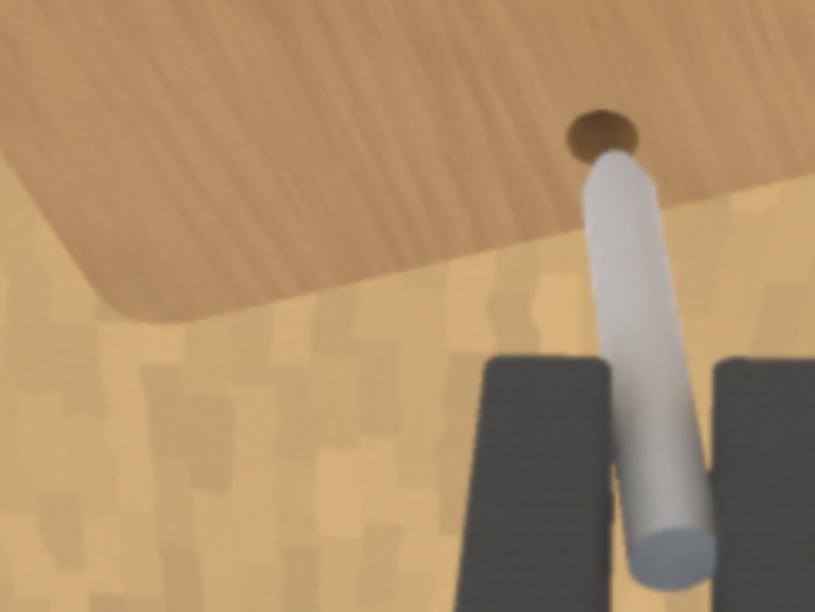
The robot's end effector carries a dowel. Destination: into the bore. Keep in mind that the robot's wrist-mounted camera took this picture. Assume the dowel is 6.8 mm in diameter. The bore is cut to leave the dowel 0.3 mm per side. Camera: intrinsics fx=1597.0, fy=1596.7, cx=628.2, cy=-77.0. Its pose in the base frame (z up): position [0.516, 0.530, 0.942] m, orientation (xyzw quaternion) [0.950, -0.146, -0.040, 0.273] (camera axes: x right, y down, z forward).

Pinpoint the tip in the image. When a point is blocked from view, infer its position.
(614, 166)

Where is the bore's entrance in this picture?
(602, 139)

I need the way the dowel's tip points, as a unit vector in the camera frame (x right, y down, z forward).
[-0.10, -0.49, 0.86]

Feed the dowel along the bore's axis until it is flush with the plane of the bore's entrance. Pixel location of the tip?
(614, 113)

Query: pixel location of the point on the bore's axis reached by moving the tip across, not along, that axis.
(601, 192)

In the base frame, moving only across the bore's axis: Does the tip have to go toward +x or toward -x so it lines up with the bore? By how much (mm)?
-x, 2 mm

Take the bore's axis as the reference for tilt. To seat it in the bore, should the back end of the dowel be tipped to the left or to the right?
left

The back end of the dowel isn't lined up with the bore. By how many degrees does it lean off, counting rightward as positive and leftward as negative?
+5.8°

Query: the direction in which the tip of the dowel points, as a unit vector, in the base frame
[-0.11, -0.01, -0.99]

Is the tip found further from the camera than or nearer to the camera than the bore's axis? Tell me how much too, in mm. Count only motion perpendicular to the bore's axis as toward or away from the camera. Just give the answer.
Nearer, 3 mm

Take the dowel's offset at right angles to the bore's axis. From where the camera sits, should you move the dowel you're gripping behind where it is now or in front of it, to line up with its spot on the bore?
Behind

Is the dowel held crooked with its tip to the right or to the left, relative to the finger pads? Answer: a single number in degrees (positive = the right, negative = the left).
-7.1

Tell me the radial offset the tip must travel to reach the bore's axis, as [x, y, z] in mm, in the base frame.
[-2.2, -2.8, 0.0]

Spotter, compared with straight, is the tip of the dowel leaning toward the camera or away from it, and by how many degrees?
Away from the camera, 2.5°

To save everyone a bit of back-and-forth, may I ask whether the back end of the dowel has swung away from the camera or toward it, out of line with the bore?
Toward
